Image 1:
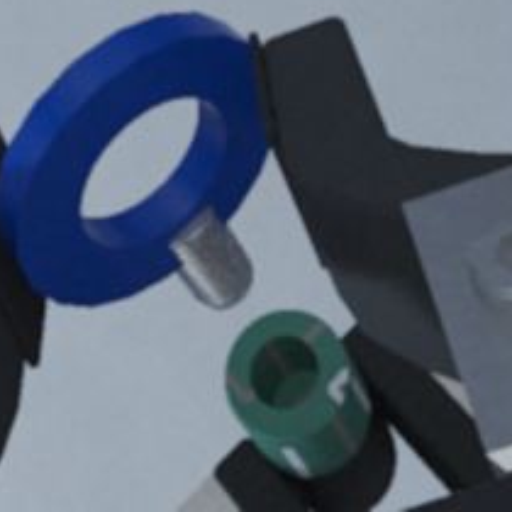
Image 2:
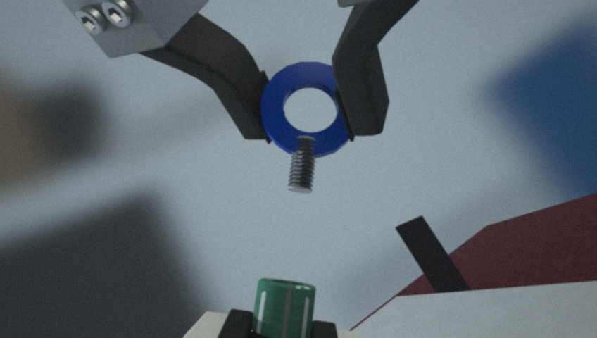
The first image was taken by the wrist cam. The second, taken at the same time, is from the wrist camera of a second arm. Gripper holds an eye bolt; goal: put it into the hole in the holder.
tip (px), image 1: (222, 278)
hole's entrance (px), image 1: (284, 371)
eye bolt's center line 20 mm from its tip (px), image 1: (143, 160)
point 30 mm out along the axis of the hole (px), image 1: (185, 224)
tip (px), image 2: (299, 190)
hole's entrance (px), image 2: (287, 282)
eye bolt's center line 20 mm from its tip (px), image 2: (310, 110)
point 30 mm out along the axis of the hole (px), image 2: (304, 149)
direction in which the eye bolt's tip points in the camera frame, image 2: [-0.13, 0.96, -0.25]
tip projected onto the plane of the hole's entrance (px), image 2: (287, 282)
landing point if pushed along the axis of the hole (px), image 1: (283, 370)
